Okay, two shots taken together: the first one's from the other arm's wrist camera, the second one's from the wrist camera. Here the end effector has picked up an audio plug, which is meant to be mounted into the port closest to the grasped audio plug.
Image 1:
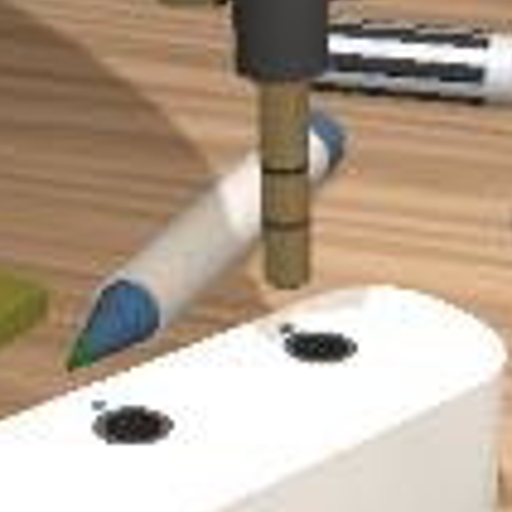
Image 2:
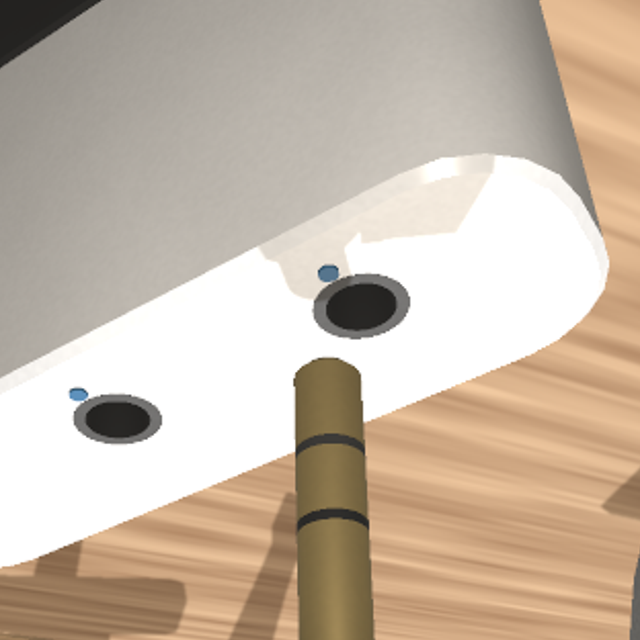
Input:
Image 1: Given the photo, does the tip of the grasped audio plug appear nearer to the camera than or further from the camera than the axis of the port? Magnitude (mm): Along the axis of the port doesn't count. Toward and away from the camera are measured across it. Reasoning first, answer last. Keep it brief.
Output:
Image 1: tip at (287, 282), port at (320, 347)
Image 2: tip at (327, 370), port at (361, 307)
Let g be the gap along the axis, d the offset away from image 1's camera, and s the offset to the right in image 1
s ≈ -4.5 mm
In image 1 it looks 8.1 mm out along the axis: 0.89 g + 0.46 d = 8.1
In image 2 it looks 5.4 mm out along the axis: 0.77 g - 0.6 d + 0.22 s = 5.4
Solving: g = 8.8 mm, d = 0.6 mm
=> further, 0.6 mm
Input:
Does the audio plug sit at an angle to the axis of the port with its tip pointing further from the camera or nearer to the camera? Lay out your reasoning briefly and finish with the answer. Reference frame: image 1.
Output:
If it were straight, the audio plug would be seen about 64° from end-on
It's seen about 62° from end-on
Its tail end leans 64 - 62 = 2° nearer to the camera, so its tip points further from the camera
=> further
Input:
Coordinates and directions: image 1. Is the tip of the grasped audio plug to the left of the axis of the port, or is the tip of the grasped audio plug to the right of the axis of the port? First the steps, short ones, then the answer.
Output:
Tip at (287, 282), port at (320, 347)
Gap along the axis ≈ 8.8 mm
Pushed straight in, it lands at (286, 343)
Its miss has a component of 34.2 px to the left
Scale that way ≈ 7.66 px/mm
Offset = 34.2 / 7.66 = 4.5 mm
=> left
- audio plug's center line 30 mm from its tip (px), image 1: (282, 66)
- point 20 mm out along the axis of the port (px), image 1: (325, 206)
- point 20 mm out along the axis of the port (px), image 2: (383, 478)
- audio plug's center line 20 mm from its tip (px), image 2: (334, 561)
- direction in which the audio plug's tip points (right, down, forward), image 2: [-0.03, -0.90, 0.44]
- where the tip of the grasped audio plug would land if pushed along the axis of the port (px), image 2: (319, 298)
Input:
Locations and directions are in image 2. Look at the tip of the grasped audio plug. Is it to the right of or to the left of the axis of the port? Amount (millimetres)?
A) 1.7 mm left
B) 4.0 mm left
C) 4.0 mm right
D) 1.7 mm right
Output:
B
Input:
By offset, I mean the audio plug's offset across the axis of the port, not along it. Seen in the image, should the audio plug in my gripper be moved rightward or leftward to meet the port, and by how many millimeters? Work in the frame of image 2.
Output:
Rightward, 4.0 mm
